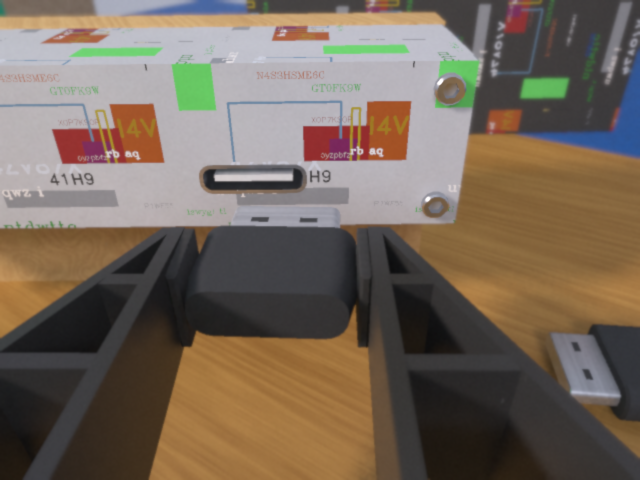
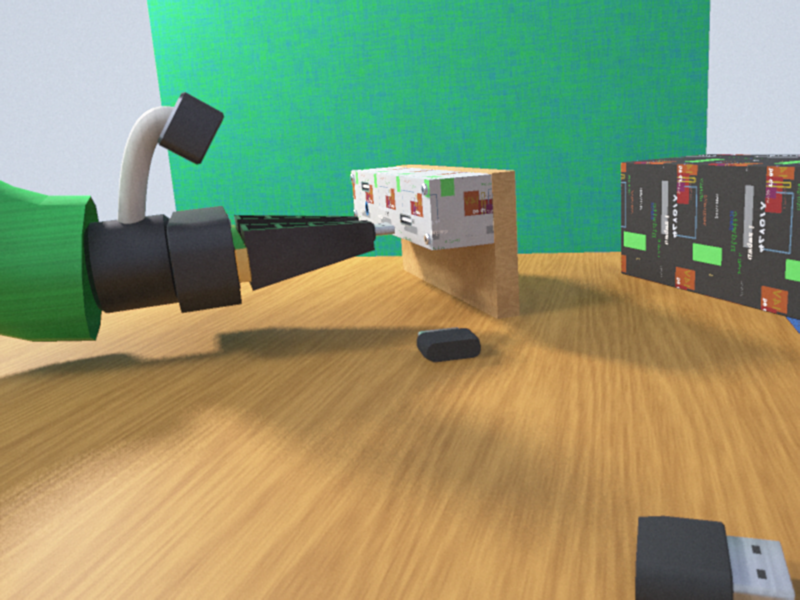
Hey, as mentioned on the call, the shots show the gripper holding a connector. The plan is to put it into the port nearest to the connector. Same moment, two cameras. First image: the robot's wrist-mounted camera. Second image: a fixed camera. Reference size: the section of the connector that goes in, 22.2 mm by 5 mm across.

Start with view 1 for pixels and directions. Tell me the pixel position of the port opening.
[253, 179]

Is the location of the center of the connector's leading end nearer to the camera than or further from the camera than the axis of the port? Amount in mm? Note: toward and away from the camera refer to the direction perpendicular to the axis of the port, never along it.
1 mm further

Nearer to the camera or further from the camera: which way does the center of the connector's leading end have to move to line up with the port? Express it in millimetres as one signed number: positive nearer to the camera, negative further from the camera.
1

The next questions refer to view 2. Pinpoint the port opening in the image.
[405, 220]

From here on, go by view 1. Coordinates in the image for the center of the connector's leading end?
[287, 216]

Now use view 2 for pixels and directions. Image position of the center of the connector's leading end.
[390, 228]

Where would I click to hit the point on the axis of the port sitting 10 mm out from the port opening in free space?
[389, 221]

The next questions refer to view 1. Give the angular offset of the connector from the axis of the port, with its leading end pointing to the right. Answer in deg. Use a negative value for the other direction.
3

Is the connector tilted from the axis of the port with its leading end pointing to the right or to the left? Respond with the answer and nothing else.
Right

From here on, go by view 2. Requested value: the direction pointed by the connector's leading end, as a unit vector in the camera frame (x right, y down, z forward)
[0.97, -0.11, 0.21]

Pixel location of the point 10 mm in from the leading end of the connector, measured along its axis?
[374, 229]

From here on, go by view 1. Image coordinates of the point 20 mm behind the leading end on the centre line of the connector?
[275, 272]

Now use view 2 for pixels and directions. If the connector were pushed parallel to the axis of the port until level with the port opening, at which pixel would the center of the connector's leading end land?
[410, 226]

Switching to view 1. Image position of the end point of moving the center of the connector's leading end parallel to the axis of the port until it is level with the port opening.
[290, 190]

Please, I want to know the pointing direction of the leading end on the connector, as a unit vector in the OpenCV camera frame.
[0.05, -0.54, 0.84]

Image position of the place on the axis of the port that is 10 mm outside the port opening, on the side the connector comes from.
[248, 200]

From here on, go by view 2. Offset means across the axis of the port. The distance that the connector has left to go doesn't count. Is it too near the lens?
Yes

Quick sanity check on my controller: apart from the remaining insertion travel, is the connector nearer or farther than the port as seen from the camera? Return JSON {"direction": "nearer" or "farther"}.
{"direction": "nearer"}
